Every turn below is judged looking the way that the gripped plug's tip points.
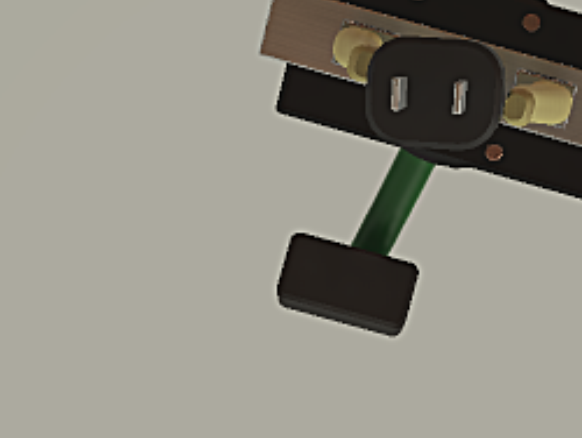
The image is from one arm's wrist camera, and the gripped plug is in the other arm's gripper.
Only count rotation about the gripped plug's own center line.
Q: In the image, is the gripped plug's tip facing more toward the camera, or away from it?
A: Toward
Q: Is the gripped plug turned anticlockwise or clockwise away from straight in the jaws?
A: Clockwise
